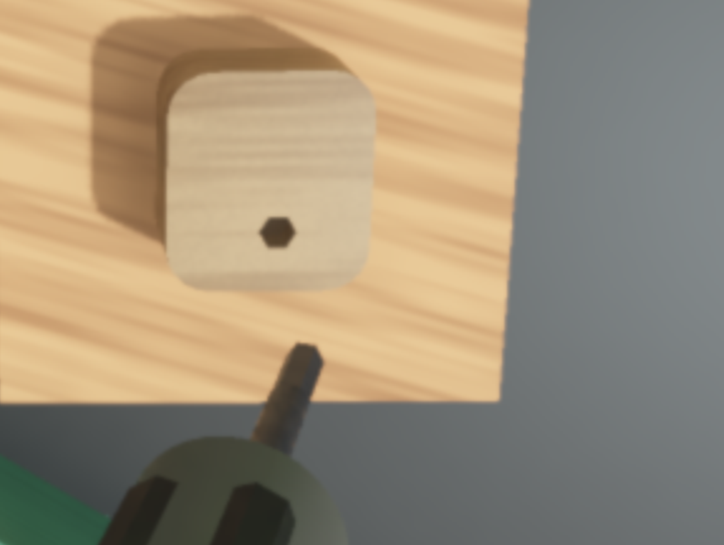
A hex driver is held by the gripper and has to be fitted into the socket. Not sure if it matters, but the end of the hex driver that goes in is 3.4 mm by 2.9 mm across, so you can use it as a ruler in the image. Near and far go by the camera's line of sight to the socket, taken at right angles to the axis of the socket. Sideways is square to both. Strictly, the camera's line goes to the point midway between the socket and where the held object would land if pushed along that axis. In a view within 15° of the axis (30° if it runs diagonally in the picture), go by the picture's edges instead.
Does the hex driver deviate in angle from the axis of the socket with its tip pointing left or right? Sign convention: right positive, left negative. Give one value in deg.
+17

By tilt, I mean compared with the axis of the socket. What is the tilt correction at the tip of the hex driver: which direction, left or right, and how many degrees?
Left, 17°

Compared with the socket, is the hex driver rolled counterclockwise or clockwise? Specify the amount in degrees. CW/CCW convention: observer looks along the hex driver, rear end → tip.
2° clockwise

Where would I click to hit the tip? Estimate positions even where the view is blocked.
(305, 357)

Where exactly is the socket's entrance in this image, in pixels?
(277, 232)

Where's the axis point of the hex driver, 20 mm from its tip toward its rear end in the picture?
(267, 453)

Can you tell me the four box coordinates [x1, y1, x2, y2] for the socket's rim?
[259, 216, 295, 248]

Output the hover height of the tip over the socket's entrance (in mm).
33.9

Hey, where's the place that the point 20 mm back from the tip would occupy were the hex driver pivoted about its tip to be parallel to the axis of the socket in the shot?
(356, 462)

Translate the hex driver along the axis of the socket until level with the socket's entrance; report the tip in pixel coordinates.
(246, 234)
